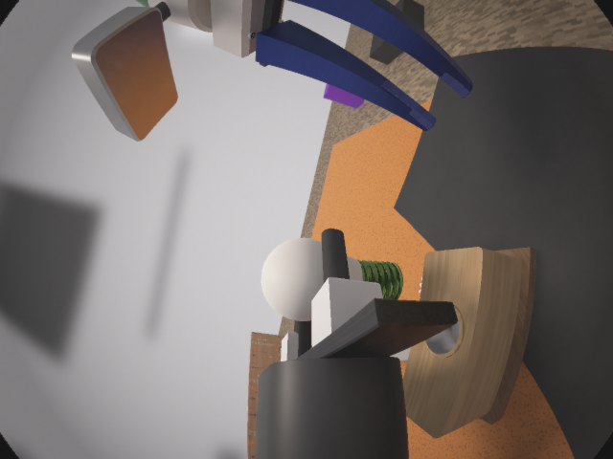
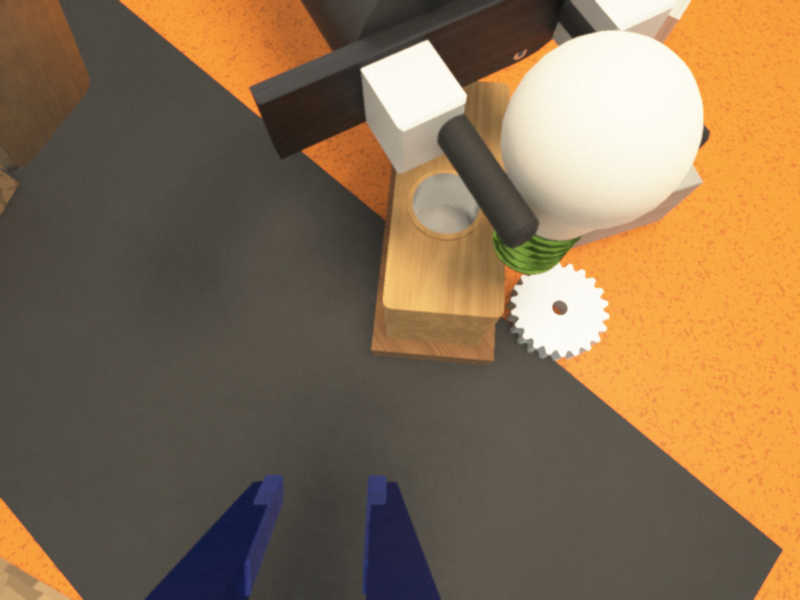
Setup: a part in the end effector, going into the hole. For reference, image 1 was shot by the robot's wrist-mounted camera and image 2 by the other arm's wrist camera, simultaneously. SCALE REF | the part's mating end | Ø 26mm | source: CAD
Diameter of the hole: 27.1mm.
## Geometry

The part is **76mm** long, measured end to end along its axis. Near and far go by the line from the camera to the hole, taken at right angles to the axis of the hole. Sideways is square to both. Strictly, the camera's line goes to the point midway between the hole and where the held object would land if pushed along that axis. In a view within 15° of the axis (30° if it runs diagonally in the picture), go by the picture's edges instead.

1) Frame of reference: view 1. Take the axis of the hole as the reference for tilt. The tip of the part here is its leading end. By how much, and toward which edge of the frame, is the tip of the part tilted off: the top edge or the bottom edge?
4.1° toward the top edge
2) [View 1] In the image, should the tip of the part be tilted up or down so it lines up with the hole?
down
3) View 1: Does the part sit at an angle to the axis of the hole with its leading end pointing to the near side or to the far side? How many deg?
Near side, 3.0°
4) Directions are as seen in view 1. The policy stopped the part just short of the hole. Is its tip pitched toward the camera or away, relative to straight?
Its tip is pitched toward the camera.
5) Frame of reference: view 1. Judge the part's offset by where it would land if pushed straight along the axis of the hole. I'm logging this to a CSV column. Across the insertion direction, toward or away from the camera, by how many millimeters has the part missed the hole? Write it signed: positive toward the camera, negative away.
-24.6
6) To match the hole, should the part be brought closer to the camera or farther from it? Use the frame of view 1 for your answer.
Closer
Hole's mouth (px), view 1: (440, 330)
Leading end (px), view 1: (392, 283)
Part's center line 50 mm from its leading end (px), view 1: (310, 280)
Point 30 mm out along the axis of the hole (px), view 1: (399, 333)
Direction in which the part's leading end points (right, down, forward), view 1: [0.98, 0.10, 0.17]
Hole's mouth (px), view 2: (446, 202)
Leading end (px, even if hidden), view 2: (527, 242)
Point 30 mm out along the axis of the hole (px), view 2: (454, 160)
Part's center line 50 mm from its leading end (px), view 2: (587, 147)
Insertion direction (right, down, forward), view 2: [-0.01, 0.30, 0.95]
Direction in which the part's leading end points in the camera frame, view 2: [-0.06, 0.37, 0.93]
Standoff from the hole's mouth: 19.7 mm
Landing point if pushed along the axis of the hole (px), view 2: (514, 263)
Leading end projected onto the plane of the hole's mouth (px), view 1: (416, 285)
